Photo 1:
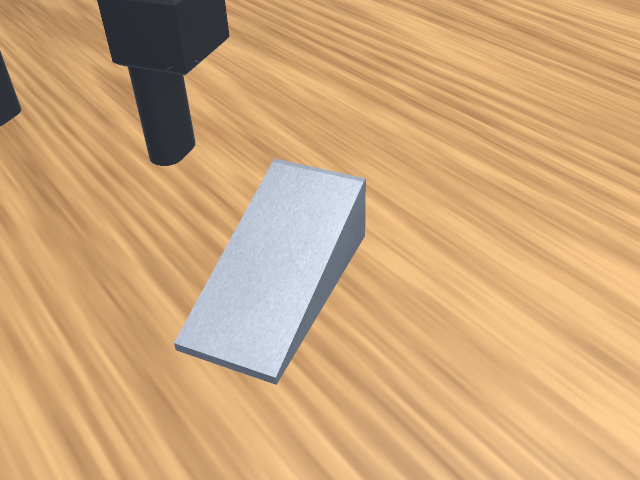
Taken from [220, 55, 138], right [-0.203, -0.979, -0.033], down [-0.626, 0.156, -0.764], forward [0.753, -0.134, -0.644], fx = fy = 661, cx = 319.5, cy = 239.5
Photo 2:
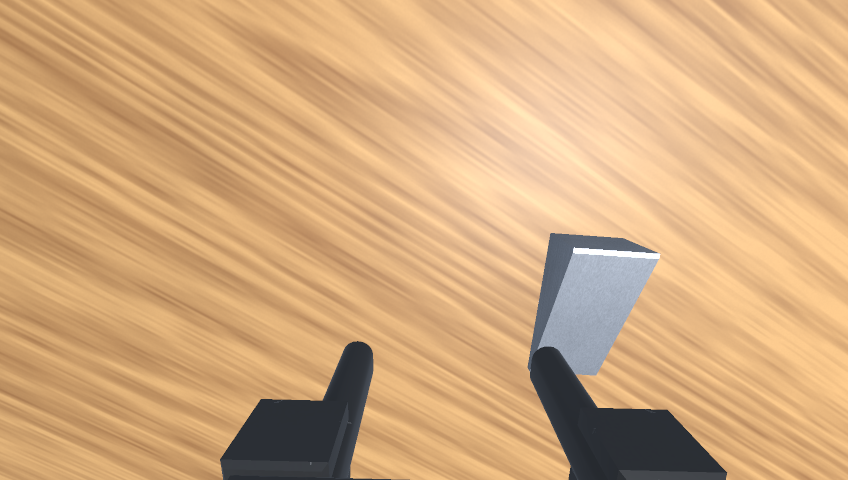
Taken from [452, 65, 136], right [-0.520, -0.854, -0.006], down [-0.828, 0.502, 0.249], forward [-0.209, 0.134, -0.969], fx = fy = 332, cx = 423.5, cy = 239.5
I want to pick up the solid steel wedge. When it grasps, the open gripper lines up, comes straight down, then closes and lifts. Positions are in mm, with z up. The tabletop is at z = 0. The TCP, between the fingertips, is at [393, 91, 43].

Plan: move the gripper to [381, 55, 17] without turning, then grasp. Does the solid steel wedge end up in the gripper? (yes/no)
no

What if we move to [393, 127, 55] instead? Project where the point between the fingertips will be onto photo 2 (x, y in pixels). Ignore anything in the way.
[350, 442]

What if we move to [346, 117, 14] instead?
[448, 428]

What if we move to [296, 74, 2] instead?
[574, 443]

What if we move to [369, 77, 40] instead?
[522, 392]

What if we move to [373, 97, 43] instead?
[465, 415]

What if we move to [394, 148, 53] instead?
[293, 462]

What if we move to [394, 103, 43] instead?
[416, 376]

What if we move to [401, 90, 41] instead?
[440, 339]
